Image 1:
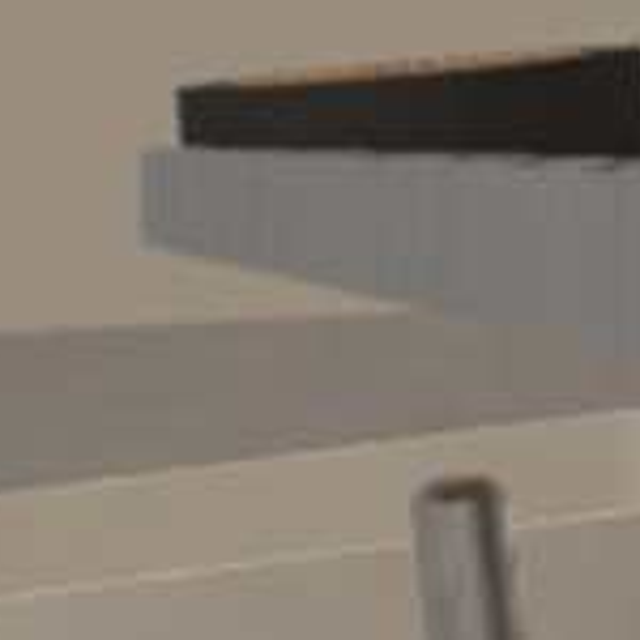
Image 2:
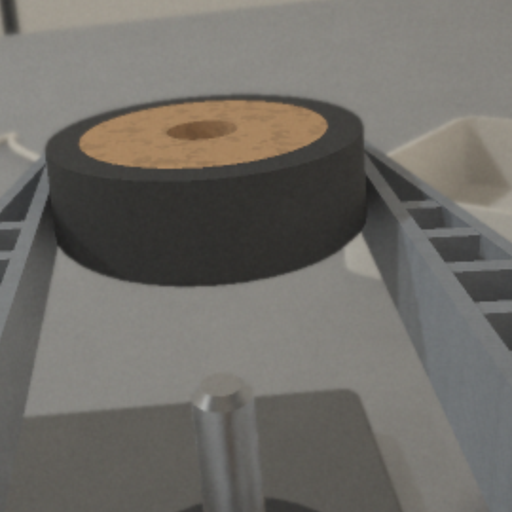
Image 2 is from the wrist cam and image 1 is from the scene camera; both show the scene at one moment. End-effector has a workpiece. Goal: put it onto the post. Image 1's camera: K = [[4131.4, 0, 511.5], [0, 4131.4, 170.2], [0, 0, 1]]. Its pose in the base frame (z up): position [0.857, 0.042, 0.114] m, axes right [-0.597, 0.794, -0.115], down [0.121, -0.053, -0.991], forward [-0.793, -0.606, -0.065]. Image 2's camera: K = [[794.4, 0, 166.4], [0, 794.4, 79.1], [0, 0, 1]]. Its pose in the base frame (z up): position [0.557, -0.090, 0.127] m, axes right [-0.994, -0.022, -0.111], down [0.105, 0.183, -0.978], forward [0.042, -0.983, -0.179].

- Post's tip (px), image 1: (457, 478)
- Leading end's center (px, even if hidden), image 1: (423, 209)
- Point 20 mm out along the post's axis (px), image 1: (432, 265)
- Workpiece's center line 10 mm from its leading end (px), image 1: (413, 102)
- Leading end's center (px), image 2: (209, 219)
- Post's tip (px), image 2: (220, 384)
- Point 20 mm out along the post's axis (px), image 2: (206, 256)
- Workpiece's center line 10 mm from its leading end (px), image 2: (203, 152)
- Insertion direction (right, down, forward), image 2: [0.11, 0.98, 0.18]
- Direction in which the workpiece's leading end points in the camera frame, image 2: [0.09, 0.98, 0.19]
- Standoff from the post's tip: 25.2 mm
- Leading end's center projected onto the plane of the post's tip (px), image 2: (226, 379)
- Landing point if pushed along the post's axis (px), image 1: (455, 476)
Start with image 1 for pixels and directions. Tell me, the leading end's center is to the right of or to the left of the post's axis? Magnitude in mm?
Left, 0.2 mm
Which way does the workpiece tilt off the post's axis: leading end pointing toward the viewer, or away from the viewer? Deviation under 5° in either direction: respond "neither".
neither
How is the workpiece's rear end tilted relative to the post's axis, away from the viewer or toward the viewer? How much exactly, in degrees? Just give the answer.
Away, 1°
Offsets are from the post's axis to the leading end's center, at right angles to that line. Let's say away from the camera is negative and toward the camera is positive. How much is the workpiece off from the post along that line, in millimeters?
-1.4 mm
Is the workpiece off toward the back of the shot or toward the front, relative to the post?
Toward the back
